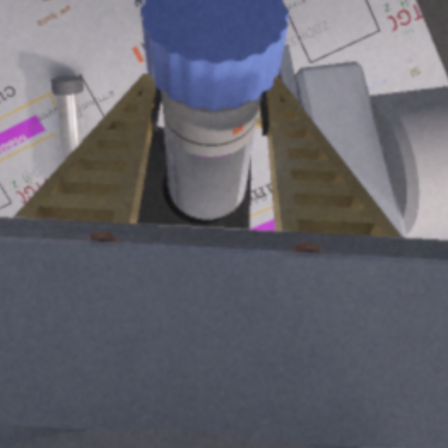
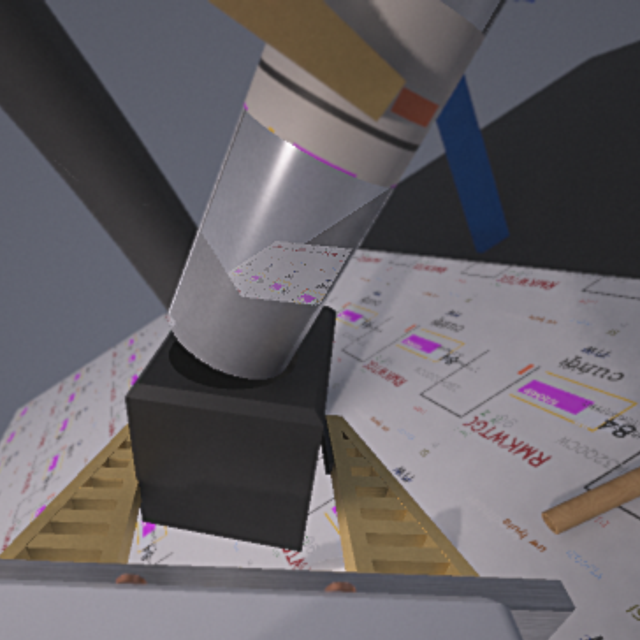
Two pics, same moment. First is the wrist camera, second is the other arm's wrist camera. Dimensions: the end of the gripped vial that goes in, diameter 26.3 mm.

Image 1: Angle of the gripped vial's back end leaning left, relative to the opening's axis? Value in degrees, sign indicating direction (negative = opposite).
-1
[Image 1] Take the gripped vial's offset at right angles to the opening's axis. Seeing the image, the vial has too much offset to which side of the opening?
The right
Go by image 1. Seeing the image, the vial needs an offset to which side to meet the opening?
The left
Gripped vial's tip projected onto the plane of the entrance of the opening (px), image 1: (206, 186)
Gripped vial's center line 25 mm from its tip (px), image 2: (282, 224)
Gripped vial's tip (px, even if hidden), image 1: (206, 184)
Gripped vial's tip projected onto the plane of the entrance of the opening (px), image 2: (228, 358)
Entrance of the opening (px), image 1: (200, 184)
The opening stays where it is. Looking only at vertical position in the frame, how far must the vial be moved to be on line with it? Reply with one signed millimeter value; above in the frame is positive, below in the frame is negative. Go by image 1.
+0.8 mm
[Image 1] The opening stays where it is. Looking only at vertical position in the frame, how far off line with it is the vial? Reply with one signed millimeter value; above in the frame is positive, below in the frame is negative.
-0.8 mm
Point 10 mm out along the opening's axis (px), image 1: (200, 180)
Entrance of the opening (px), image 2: (233, 353)
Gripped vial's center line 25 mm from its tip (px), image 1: (208, 144)
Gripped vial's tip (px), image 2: (228, 338)
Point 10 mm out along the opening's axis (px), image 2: (234, 309)
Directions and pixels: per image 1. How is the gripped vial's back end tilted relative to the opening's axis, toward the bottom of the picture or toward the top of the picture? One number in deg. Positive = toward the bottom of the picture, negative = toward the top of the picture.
-22
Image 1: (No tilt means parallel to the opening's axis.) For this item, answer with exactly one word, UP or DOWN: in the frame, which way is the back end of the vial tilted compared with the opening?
UP
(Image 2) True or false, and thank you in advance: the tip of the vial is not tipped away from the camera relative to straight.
False
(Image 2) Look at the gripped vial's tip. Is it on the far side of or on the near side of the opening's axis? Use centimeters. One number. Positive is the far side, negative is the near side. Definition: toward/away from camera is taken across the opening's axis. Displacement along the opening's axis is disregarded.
-0.21
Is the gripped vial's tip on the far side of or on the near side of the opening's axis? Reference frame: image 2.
Near side
